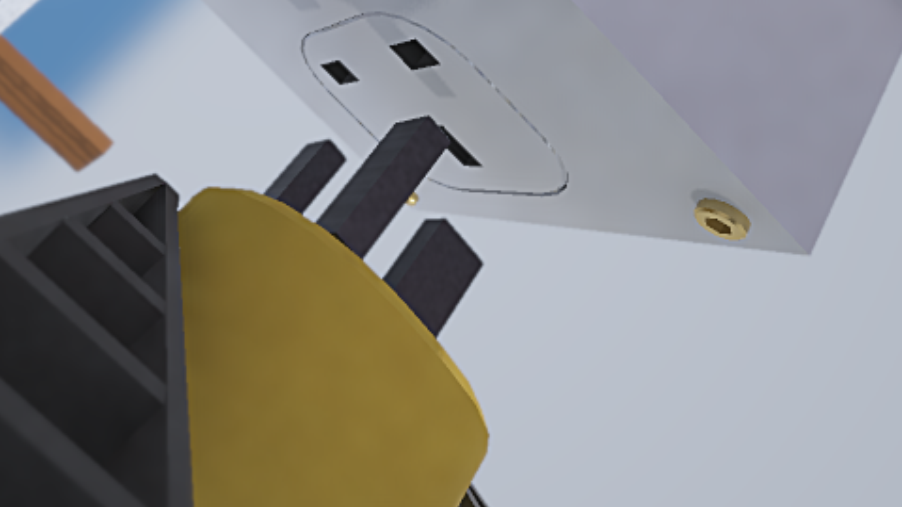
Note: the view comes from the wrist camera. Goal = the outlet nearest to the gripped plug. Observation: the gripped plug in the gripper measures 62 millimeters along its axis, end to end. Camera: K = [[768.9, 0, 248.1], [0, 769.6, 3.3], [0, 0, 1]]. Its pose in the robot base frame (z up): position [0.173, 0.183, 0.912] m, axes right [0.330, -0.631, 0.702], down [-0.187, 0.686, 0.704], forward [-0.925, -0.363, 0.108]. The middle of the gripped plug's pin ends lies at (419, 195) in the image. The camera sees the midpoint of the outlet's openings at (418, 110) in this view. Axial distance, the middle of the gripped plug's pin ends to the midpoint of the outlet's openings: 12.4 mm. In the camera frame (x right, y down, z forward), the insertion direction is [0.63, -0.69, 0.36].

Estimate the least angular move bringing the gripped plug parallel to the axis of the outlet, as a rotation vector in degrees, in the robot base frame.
[5, 0, 7]

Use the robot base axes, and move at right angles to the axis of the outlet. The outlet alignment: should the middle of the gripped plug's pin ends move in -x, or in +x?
-x

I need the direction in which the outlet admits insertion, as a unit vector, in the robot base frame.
[0.00, -1.00, 0.00]

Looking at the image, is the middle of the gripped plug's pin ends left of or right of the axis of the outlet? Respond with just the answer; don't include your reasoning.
right

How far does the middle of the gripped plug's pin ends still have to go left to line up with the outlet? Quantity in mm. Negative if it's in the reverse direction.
6.6

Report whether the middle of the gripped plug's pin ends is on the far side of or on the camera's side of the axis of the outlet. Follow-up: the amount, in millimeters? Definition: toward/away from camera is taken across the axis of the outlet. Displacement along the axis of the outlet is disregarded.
camera's side, 6.8 mm

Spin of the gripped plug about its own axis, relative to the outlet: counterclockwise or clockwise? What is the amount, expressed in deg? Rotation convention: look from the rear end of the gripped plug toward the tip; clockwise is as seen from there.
0°

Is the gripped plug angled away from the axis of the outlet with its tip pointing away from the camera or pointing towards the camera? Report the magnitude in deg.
away, 9°

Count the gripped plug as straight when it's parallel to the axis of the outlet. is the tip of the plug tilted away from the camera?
yes
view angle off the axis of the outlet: 67°
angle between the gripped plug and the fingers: 58°
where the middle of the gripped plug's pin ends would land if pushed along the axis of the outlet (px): (470, 123)
